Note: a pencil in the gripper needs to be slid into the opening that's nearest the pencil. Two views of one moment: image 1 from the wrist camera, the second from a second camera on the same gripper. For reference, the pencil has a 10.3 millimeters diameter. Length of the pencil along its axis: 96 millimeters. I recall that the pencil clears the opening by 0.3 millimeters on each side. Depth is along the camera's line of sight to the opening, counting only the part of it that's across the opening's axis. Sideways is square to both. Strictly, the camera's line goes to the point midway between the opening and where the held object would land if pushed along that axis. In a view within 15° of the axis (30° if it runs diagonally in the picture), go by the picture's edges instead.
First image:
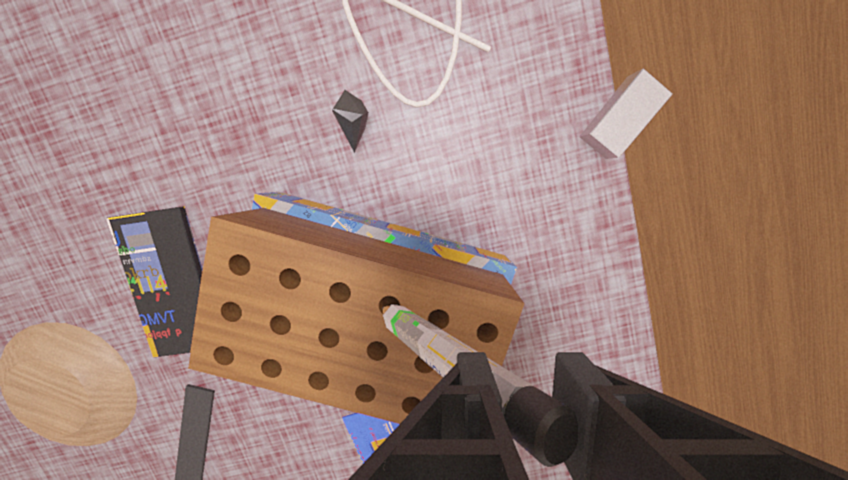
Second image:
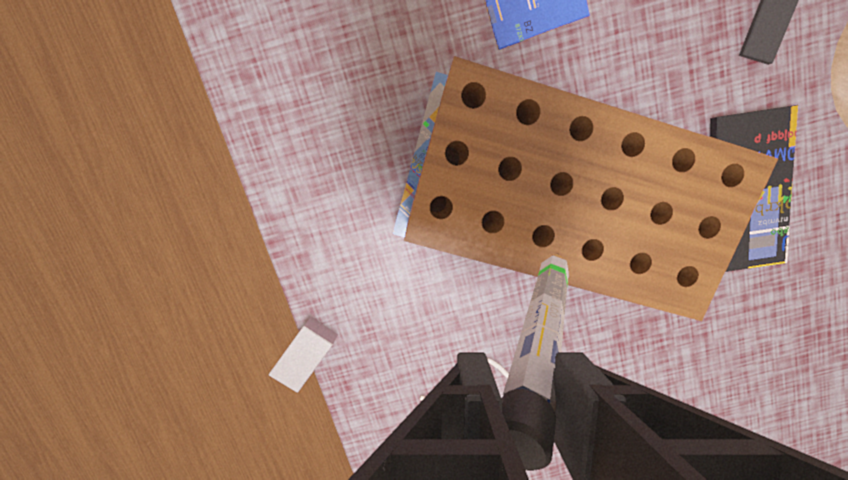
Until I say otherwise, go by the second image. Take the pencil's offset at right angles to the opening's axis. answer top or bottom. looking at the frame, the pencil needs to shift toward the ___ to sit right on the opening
top
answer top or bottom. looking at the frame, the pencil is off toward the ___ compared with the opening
bottom
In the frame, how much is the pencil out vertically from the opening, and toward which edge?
4.5 mm, toward the bottom edge
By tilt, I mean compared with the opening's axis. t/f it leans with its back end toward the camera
true
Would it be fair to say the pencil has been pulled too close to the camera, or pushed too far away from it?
pushed
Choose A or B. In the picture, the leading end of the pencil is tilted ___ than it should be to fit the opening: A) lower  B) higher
B
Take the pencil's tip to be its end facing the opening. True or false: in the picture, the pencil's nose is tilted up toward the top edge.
True
